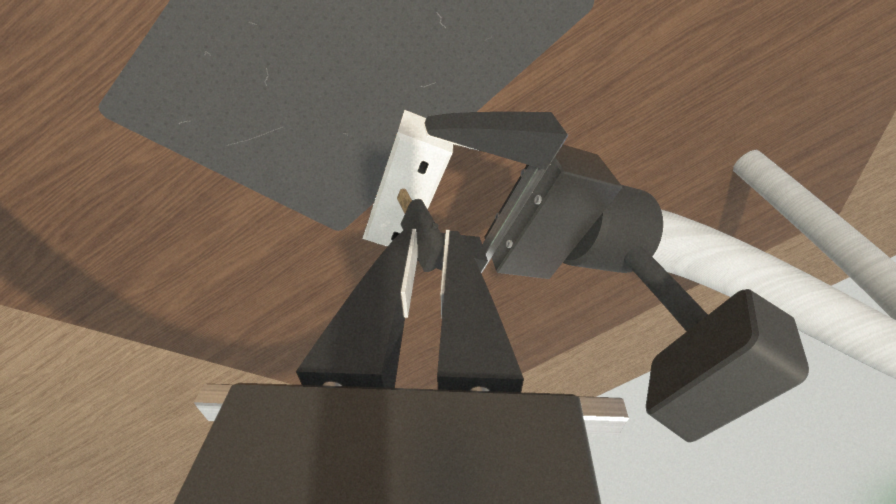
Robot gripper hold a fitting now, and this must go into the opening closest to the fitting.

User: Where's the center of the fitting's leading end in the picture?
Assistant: [401, 193]
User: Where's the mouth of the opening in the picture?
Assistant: [423, 167]
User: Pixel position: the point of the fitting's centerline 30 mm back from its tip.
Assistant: [430, 249]
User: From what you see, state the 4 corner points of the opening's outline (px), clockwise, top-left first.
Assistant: [421, 160], [428, 163], [424, 174], [417, 171]
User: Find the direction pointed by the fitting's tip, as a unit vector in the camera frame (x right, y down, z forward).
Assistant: [-0.43, -0.77, 0.47]
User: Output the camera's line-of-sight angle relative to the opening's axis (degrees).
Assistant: 30°
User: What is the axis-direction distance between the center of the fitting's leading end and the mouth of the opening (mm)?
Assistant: 27 mm
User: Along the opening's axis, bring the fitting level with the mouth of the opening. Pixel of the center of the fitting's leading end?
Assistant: [409, 161]
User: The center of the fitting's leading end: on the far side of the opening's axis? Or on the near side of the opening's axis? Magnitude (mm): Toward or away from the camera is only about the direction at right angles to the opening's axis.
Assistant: Near side, 2 mm
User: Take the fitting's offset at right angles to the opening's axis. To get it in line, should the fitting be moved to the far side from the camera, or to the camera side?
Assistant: To the far side from the camera, 2 mm.
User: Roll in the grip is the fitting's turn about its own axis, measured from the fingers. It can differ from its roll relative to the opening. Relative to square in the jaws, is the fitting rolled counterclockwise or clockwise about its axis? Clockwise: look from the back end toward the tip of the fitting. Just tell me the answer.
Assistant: Clockwise
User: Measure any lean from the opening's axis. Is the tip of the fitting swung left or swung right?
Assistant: It's swung left.
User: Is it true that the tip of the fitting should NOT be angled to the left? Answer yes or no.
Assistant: yes
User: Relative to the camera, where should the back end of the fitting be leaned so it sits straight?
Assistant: Toward the camera
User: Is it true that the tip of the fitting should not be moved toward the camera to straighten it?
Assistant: Yes
